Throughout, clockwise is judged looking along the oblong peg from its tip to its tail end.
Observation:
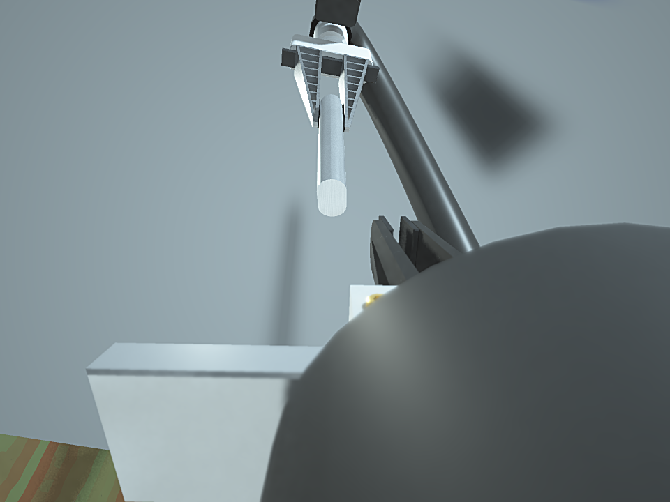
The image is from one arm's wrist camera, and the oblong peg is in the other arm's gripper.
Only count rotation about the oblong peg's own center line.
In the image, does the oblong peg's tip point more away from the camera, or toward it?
toward
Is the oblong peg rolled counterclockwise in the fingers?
yes
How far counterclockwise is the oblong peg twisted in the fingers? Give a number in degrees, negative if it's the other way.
11
